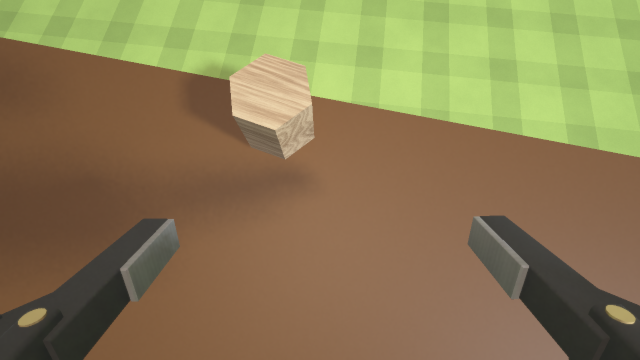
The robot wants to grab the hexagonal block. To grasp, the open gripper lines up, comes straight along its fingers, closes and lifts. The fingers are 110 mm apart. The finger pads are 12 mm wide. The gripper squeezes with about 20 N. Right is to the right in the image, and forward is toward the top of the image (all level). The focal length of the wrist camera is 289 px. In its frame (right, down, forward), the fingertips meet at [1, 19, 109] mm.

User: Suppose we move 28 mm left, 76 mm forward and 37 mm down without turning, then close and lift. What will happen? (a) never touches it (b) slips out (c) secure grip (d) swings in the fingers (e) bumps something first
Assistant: c

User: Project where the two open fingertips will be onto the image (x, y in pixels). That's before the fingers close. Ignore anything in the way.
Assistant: [179, 109] and [369, 106]

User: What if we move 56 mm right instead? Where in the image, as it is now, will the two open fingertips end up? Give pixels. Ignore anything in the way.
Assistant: [325, 232] and [621, 230]

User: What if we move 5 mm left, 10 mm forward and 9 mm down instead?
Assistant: [181, 210] and [443, 208]

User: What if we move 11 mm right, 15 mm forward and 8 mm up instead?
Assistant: [204, 189] and [504, 186]

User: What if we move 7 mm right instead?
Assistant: [195, 232] and [487, 230]

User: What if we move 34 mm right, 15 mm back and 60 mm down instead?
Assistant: [285, 273] and [483, 272]

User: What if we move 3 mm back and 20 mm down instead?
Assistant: [198, 246] and [448, 244]

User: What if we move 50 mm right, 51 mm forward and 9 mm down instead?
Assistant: [310, 122] and [552, 119]

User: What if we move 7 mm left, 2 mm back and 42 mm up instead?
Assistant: [62, 220] and [526, 216]
